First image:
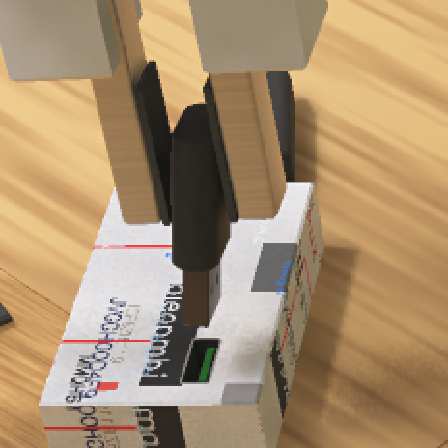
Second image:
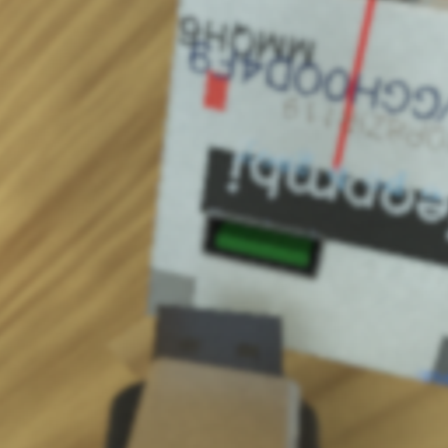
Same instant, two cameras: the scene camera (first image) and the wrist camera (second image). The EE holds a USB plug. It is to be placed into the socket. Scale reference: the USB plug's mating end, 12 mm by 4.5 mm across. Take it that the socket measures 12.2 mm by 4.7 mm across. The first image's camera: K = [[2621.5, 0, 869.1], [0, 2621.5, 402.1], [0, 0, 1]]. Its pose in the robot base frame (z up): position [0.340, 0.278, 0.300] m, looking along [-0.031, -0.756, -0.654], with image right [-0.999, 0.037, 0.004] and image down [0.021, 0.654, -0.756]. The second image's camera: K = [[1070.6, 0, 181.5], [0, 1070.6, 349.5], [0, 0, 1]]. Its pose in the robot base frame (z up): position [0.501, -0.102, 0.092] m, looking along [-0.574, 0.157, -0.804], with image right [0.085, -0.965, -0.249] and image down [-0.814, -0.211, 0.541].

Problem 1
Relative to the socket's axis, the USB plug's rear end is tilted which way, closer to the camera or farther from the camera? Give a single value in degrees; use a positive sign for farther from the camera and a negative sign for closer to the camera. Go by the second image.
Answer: 4
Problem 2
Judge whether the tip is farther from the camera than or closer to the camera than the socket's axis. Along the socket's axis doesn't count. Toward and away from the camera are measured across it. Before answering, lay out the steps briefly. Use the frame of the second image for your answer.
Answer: The second image: tip at (217, 325), socket at (261, 246)
The first image: tip at (201, 312), socket at (200, 361)
Let g be the gap along the axis, d the offset away from the second image's camera, and s the offset to the right in the second image
s ≈ -1.0 mm
In the second image it looks 8.6 mm out along the axis: 0.5 g + 0.87 d + 0.01 s = 8.6
In the first image it looks 8.4 mm out along the axis: 0.78 g - 0.3 d + 0.55 s = 8.4
Solving: g = 12.5 mm, d = 2.7 mm
Final answer: farther
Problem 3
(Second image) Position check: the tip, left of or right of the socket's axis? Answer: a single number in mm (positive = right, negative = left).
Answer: -1.0
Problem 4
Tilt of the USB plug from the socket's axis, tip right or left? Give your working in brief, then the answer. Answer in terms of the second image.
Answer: Tip at (217, 325)
10 mm back along its center line: (214, 398)
If it were straight, that would be at (192, 384)
The difference has a component of 26.2 px right
At about 11.28 px/mm, that's 26.2 / 11.28 = 2.3 mm
Its rear end leans asin(2.3 / 10) = 13° that way, so its tip points left
Final answer: left
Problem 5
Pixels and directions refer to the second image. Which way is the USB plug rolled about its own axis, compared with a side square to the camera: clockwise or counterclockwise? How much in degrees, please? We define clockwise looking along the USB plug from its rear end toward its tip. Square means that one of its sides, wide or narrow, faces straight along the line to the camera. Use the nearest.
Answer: 5° clockwise
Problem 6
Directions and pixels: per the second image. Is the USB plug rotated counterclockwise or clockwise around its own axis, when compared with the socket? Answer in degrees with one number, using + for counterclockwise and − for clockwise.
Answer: 0
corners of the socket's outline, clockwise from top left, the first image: (194, 339), (220, 339), (207, 382), (181, 383)
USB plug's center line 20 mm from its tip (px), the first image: (201, 210)
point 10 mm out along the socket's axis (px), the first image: (191, 318)
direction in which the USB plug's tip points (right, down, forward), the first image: [-0.12, 0.87, 0.47]
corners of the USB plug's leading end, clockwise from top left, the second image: (156, 301), (283, 313), (276, 348), (153, 337)
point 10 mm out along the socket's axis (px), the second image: (242, 294)
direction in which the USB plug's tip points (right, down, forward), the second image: [0.05, -0.67, 0.74]
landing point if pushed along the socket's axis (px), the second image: (244, 263)
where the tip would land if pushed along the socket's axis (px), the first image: (213, 366)
